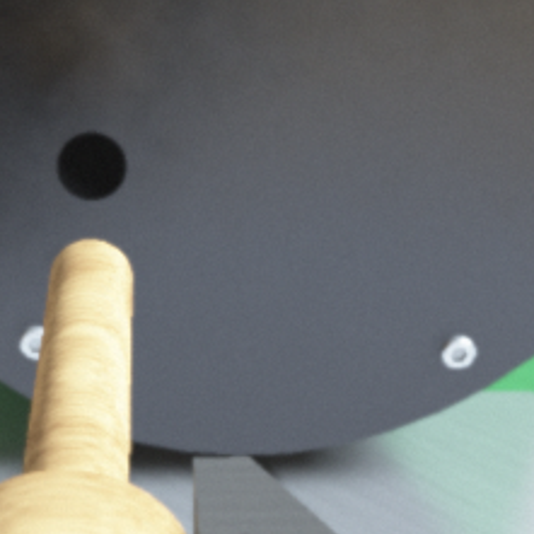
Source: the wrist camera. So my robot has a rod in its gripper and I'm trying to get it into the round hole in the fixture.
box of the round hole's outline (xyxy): [56, 132, 126, 200]
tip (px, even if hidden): (91, 276)

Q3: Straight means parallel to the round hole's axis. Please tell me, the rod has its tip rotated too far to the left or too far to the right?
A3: Too far to the right.
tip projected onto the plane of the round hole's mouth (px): (83, 172)
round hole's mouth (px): (91, 166)

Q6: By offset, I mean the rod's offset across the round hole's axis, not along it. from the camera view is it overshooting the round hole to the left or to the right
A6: to the left

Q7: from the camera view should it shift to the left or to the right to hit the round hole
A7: to the right
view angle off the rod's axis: 24°
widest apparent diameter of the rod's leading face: 70 px
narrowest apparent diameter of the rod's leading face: 64 px
